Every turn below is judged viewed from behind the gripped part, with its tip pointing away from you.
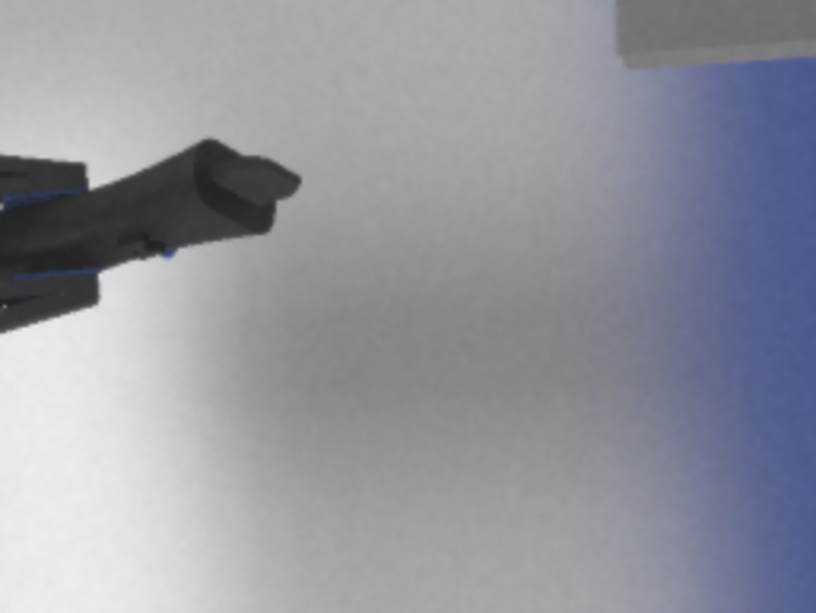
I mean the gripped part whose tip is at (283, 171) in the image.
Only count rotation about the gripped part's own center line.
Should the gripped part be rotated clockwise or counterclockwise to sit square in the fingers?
clockwise
